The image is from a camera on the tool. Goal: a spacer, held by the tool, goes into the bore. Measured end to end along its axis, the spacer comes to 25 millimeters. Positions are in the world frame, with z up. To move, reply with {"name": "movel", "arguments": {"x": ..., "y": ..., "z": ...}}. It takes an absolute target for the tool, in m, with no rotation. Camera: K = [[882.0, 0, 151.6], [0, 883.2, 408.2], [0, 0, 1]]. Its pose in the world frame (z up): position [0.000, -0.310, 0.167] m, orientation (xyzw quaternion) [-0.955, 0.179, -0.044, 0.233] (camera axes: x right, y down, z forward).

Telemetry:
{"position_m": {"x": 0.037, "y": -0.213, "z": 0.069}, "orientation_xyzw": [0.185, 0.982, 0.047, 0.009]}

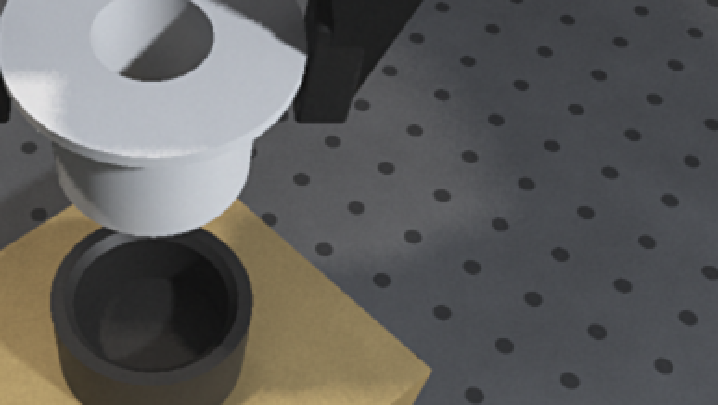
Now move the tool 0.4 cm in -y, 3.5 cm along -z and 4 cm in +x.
{"name": "movel", "arguments": {"x": 0.077, "y": -0.217, "z": 0.034}}
